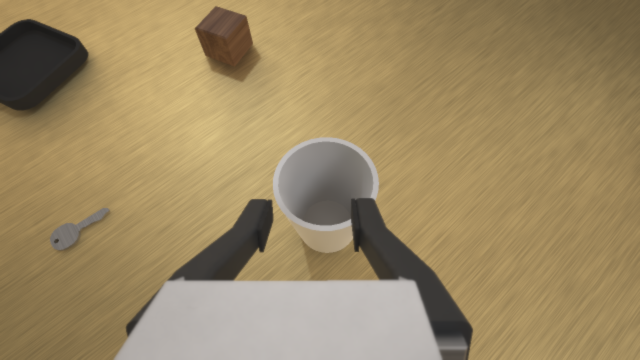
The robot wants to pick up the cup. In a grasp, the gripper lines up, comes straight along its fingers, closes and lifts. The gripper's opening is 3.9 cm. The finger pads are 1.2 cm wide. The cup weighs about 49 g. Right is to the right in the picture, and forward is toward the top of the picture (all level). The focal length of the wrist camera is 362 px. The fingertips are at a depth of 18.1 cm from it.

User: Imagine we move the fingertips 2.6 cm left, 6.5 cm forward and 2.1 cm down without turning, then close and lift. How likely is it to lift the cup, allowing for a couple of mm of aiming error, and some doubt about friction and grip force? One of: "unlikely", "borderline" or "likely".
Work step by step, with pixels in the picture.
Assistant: Open fingertips: (243, 129) and (304, 128)
Their height above the table: 9.7 cm
Way in: clear.
Between the pads: nothing. They close 1.9 cm to the side of it.
Answer: unlikely

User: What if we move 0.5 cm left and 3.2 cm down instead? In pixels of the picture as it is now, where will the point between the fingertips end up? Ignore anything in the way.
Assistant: (306, 231)

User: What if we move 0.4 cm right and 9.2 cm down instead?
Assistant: (323, 260)

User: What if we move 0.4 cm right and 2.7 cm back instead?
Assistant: (319, 261)

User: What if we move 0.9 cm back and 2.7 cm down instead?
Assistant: (314, 243)

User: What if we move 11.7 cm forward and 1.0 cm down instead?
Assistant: (314, 56)

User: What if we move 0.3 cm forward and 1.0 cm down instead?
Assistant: (312, 211)

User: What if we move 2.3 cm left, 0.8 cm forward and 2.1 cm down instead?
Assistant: (272, 212)

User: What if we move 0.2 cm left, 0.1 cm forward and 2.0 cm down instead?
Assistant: (310, 221)
